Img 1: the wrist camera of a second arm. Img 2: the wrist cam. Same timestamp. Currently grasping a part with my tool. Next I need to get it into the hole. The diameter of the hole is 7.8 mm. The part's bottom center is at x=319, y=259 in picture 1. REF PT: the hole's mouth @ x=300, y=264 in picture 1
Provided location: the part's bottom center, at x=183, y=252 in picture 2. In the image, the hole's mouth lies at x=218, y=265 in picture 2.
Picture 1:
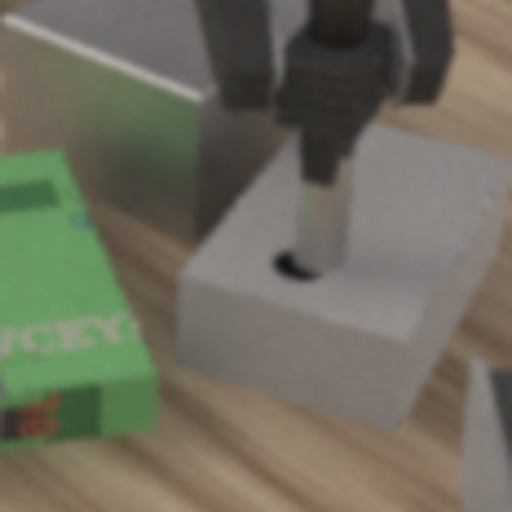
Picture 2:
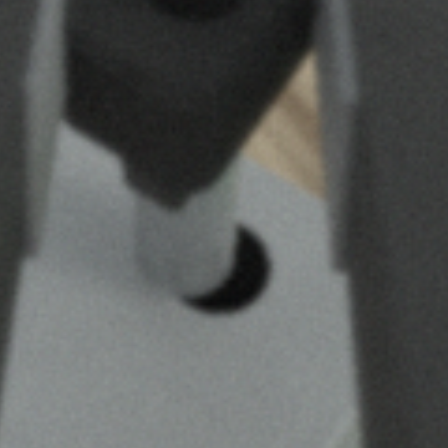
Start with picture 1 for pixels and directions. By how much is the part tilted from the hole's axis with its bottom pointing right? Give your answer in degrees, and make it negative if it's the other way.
0.8
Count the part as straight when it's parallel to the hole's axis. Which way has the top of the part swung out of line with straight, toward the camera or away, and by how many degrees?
Away from the camera, 2.0°
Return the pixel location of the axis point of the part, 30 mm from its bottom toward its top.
x=335, y=69
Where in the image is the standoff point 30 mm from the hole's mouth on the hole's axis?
x=317, y=79
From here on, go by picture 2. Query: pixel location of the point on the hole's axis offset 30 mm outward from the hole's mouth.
x=232, y=19
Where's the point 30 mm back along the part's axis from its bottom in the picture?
x=194, y=17
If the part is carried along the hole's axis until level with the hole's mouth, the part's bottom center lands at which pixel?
x=183, y=260
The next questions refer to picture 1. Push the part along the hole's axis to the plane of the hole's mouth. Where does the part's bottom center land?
x=319, y=265
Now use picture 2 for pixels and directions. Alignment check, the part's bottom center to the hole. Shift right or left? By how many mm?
right, 3 mm
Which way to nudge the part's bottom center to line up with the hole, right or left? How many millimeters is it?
right, 3 mm
